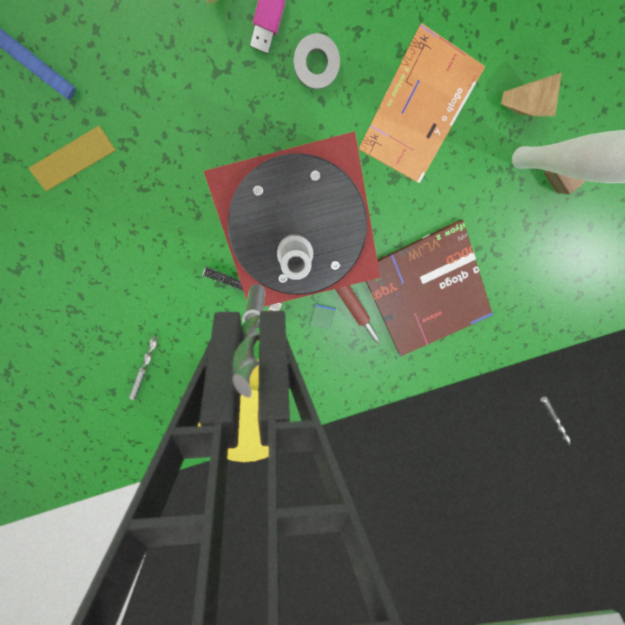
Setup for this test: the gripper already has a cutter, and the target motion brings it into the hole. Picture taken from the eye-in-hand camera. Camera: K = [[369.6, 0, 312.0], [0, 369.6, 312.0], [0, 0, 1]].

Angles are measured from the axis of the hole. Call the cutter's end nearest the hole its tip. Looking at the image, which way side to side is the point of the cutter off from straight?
Left
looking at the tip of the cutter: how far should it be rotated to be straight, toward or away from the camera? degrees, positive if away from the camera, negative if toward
-4°
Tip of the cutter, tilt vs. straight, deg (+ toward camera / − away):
-4°
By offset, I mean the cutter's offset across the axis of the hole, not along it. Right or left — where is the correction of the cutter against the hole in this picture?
Right
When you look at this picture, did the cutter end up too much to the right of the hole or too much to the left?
left
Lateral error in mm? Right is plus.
-14.4 mm
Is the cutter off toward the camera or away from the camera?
away from the camera
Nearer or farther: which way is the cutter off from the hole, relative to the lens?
Farther
